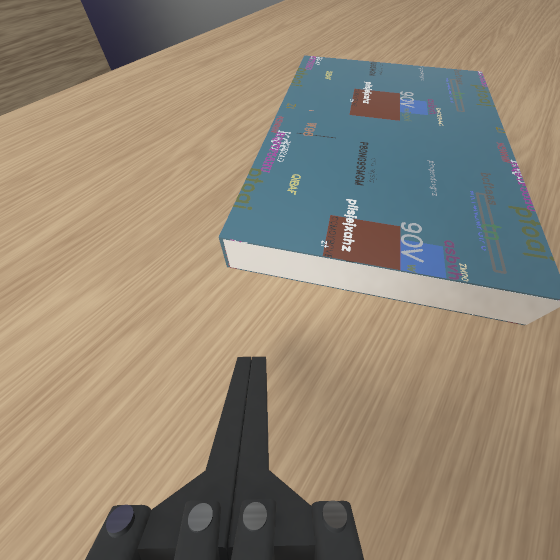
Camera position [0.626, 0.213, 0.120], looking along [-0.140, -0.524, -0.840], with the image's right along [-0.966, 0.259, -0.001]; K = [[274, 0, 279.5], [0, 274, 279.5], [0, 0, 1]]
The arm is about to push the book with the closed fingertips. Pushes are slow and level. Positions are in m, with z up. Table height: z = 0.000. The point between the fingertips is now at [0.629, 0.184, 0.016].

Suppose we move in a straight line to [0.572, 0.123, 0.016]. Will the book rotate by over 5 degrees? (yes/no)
no

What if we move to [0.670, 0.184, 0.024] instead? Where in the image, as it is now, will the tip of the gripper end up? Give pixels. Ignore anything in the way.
[125, 394]

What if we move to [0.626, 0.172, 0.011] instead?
[254, 340]

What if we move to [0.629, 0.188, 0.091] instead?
[211, 250]
